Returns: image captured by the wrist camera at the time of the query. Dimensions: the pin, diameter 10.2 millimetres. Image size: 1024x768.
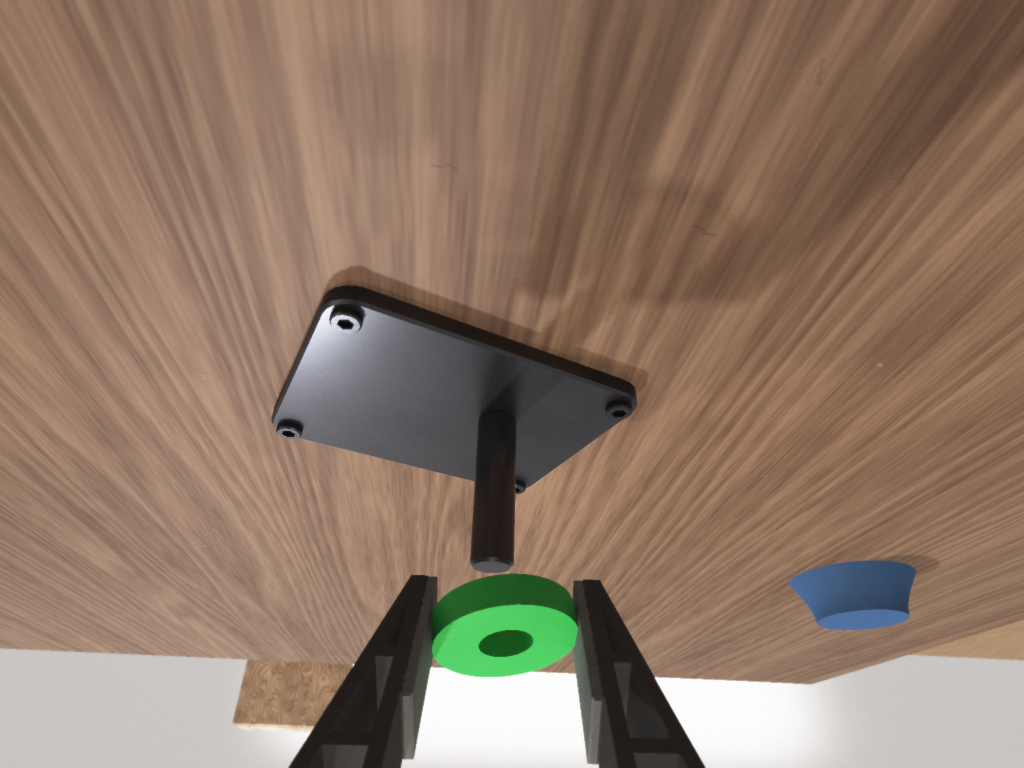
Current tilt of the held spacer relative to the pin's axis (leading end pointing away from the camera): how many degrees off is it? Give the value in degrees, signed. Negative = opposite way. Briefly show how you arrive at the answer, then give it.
If it were straight, the held spacer would be seen about 76° from end-on
It's seen about 61° from end-on
Its back end leans 76 - 61 = 15° towards the camera, so its leading end points away from the camera
=> 15
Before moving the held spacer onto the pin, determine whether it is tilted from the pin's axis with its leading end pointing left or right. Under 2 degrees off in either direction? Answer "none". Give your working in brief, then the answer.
Leading end at x=502, y=612
10 mm back along its center line: x=507, y=657
If it were straight, that would be at x=501, y=661
The difference has a component of 6.0 px right
At about 4.76 px/mm, that's 6.0 / 4.76 = 1.3 mm
Its back end leans asin(1.3 / 10) = 7° that way, so its leading end points left
=> Left
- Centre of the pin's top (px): x=491, y=567
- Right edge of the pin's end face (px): x=510, y=567
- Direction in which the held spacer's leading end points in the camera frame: [-0.11, -0.65, 0.75]
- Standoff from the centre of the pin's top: 10.0 mm
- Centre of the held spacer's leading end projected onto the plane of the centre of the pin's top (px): x=504, y=567
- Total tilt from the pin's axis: 17 degrees
